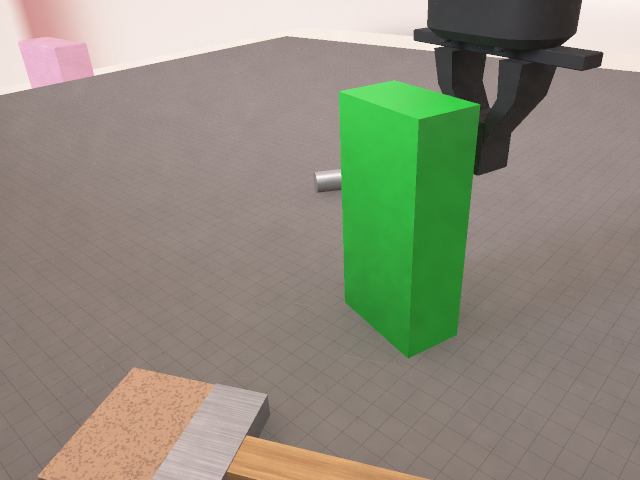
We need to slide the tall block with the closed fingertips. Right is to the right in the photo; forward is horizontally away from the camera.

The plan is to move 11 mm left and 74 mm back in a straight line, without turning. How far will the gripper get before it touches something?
About 34 mm
